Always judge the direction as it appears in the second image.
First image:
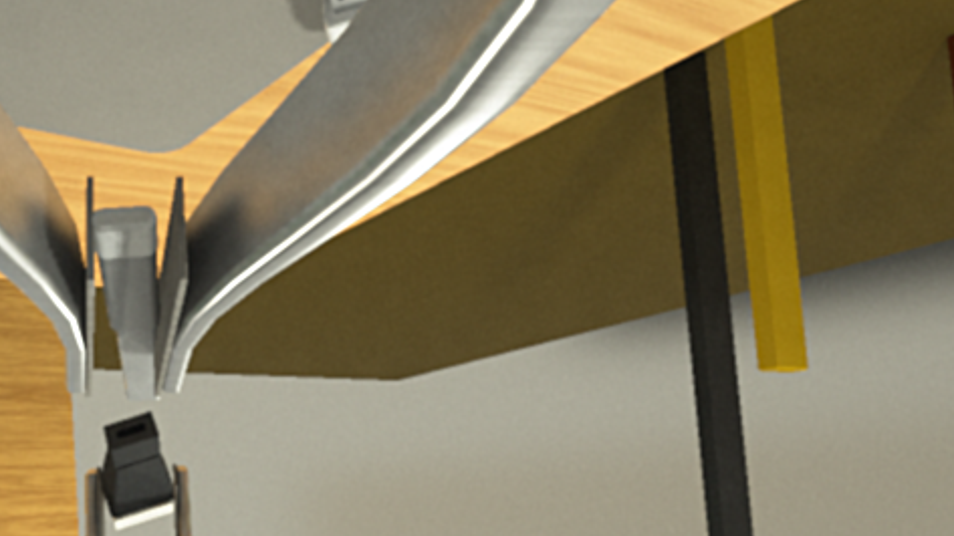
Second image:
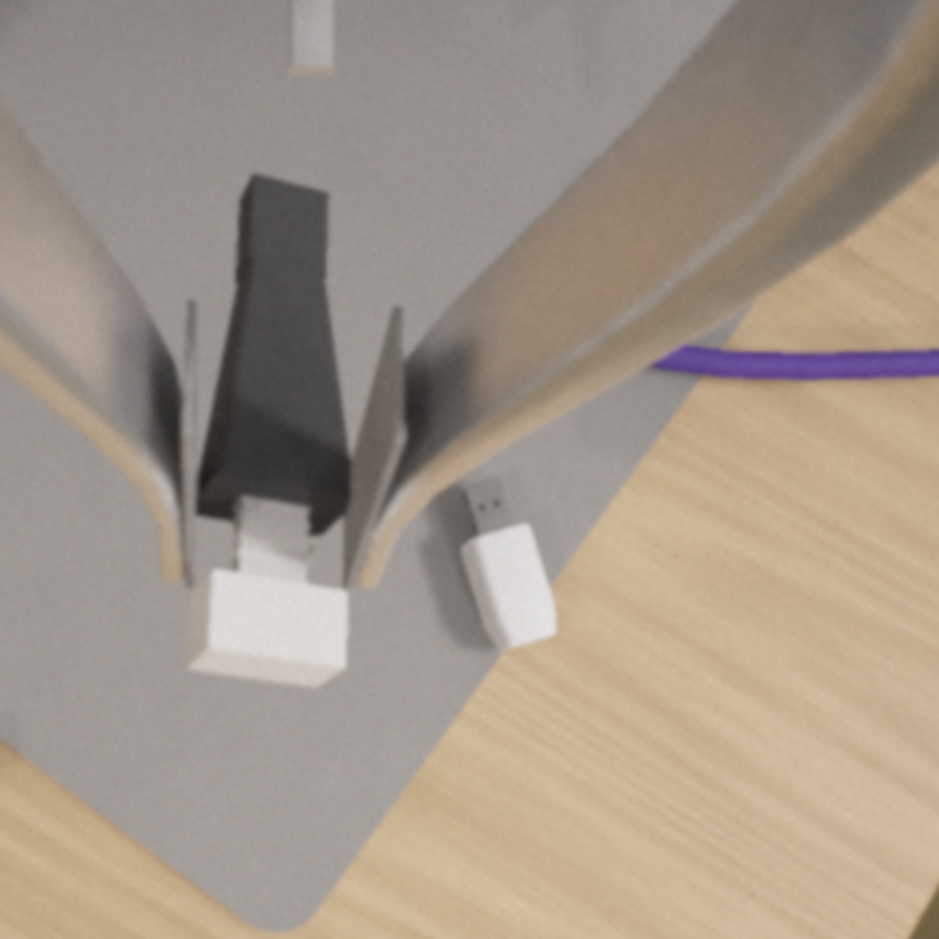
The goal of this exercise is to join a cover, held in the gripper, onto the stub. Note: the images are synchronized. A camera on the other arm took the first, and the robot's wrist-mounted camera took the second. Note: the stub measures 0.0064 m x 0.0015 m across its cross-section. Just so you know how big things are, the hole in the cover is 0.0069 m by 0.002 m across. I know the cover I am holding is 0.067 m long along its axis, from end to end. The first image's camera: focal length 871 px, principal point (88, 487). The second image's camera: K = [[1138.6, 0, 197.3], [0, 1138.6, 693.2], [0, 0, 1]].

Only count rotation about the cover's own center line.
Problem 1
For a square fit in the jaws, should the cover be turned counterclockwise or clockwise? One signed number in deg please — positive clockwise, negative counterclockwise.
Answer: -16.7
